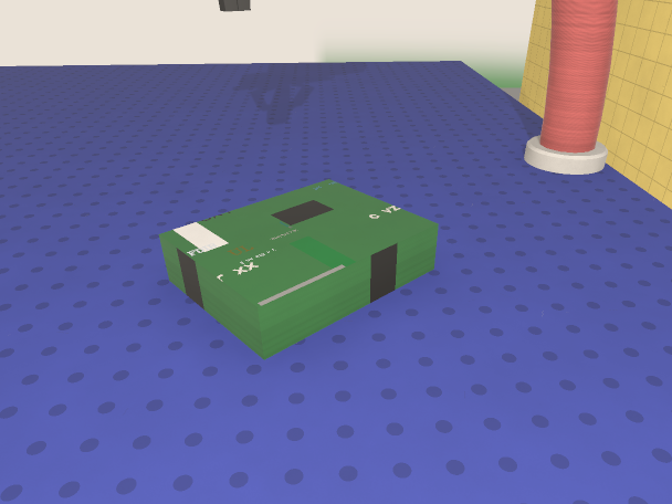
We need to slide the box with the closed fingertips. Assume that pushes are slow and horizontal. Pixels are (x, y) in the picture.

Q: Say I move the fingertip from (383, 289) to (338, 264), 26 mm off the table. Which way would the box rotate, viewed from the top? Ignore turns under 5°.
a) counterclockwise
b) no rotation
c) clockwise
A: b

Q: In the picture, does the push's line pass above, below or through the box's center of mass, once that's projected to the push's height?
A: Through it

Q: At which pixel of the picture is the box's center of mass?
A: (302, 252)
